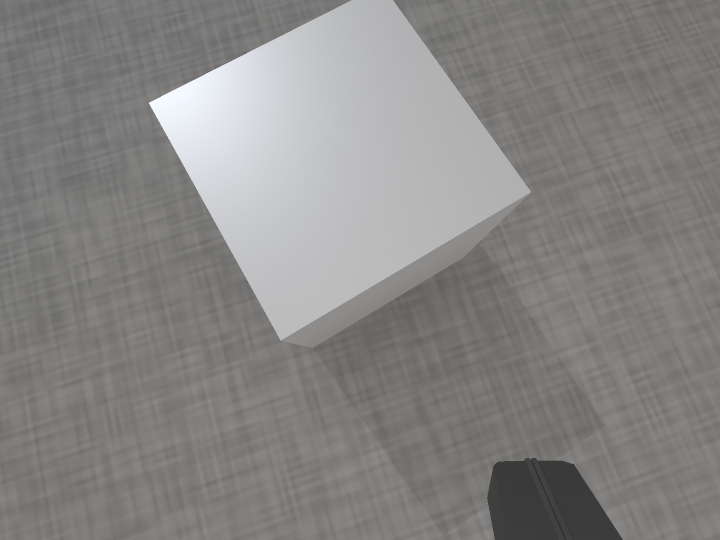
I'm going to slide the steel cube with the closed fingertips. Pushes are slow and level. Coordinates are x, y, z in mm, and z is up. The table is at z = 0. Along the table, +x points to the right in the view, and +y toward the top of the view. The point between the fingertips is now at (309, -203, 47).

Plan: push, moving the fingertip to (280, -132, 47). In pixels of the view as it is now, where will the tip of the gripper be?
(390, 172)

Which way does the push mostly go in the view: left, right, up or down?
up

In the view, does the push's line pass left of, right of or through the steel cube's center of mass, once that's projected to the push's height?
Right of it

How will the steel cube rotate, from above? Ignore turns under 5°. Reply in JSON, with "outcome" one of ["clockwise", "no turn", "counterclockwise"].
{"outcome": "counterclockwise"}
